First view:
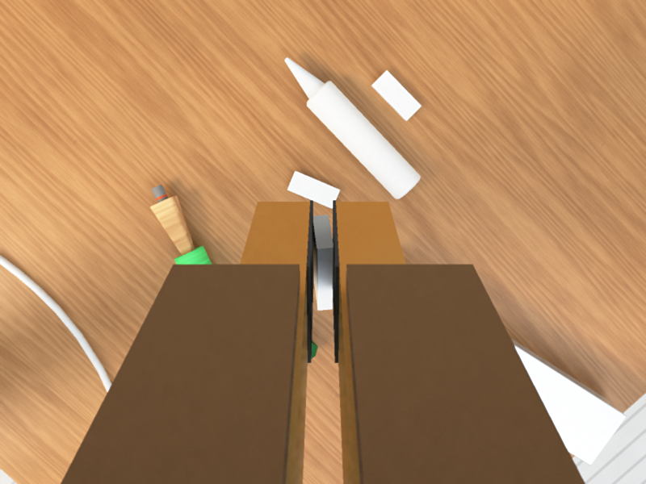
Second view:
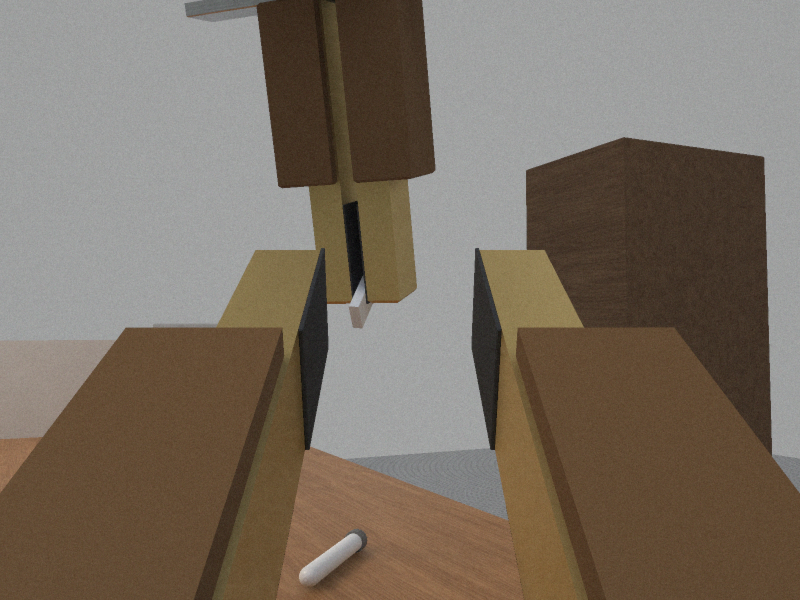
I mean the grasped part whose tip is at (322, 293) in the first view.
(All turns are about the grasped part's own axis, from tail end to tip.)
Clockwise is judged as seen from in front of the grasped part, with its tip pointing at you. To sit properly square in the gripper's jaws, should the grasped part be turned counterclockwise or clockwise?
Counterclockwise
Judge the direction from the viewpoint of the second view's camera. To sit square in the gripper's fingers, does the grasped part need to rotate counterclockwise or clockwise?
Counterclockwise
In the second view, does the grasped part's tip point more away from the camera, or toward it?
Toward
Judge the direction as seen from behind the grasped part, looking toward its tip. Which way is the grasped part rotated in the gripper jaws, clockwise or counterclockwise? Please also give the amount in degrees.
Counterclockwise, 6 degrees
